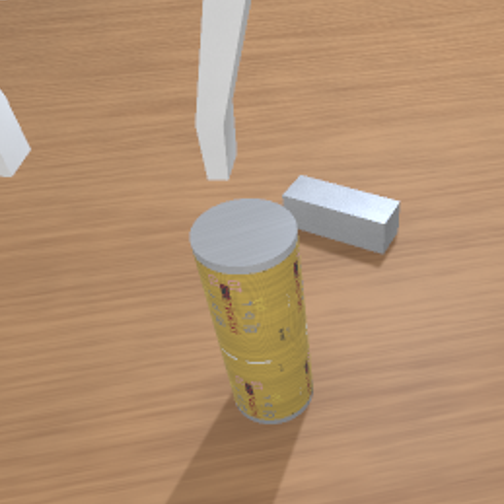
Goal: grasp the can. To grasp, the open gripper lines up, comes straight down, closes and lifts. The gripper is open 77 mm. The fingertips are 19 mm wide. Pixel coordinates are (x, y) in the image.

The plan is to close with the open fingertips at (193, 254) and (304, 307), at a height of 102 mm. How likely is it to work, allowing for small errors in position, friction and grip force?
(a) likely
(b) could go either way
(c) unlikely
a
